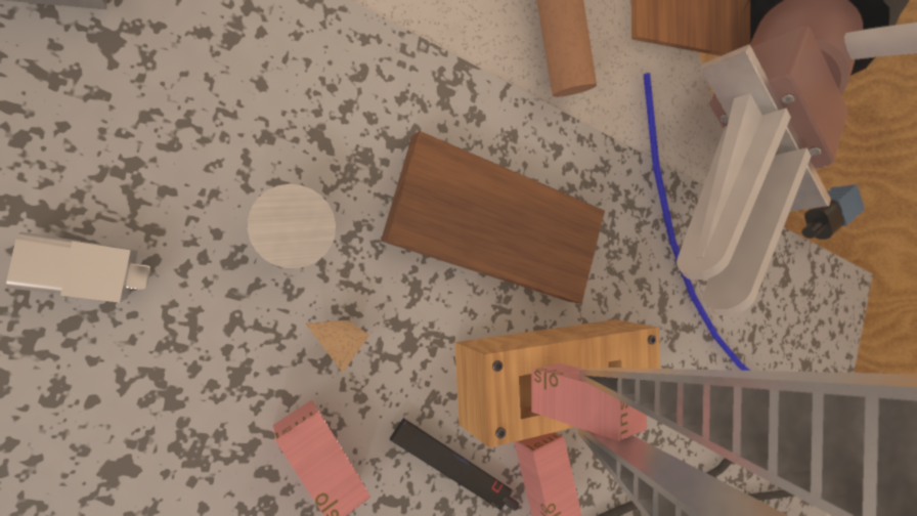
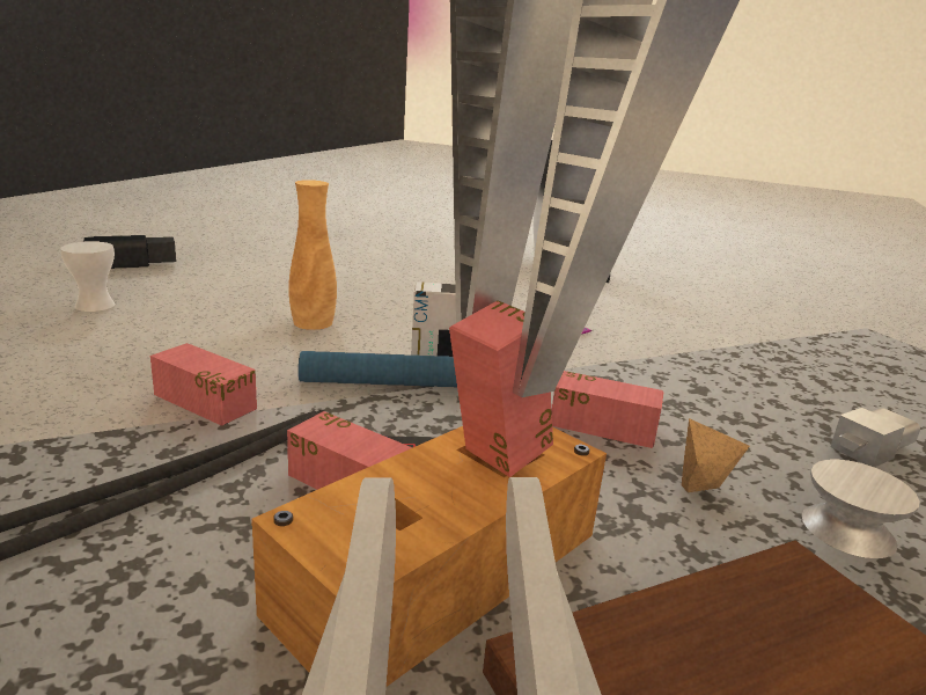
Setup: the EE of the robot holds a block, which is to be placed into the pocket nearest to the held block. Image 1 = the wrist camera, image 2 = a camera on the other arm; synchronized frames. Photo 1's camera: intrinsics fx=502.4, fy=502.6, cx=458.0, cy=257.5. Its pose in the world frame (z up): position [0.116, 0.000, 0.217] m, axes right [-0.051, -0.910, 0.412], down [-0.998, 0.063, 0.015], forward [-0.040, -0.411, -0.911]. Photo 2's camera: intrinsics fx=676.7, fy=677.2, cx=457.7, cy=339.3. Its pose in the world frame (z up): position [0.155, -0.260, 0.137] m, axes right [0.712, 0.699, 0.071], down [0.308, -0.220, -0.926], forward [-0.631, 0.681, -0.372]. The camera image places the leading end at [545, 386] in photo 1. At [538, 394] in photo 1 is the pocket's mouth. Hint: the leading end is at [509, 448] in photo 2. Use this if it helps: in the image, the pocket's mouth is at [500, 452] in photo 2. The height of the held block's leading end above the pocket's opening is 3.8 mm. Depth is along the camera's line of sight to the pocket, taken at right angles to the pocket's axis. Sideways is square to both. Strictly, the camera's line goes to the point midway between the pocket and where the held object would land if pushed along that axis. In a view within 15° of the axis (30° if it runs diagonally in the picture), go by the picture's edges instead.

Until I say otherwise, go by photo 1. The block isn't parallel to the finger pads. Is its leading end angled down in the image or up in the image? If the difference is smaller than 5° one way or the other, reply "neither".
neither

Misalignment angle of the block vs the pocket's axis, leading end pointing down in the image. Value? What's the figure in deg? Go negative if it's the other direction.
+6.5

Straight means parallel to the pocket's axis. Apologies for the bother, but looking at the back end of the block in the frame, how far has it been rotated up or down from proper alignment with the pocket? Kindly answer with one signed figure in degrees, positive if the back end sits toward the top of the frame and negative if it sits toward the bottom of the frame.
+6.5°

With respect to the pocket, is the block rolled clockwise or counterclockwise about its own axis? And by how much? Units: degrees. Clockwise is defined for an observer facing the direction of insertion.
Clockwise, 3.7°

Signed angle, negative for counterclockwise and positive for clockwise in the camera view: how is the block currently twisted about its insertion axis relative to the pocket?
3.7°

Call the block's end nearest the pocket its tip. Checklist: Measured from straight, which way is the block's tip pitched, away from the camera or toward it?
The tip is pitched 12.8° toward the camera.

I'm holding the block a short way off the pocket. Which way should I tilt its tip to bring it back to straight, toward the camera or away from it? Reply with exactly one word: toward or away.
away
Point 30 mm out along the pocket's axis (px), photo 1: [581, 414]
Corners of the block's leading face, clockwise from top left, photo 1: [531, 369], [558, 364], [557, 402], [531, 409]
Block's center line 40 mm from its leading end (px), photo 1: [626, 409]
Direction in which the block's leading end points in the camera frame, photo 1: [-0.62, -0.01, 0.78]
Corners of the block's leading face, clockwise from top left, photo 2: [468, 450], [509, 422], [550, 446], [510, 476]
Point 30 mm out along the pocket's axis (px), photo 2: [510, 361]
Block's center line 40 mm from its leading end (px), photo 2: [498, 332]
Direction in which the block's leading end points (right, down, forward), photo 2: [0.11, 0.85, 0.52]
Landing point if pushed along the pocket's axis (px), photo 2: [508, 459]
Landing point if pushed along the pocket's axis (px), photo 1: [540, 384]
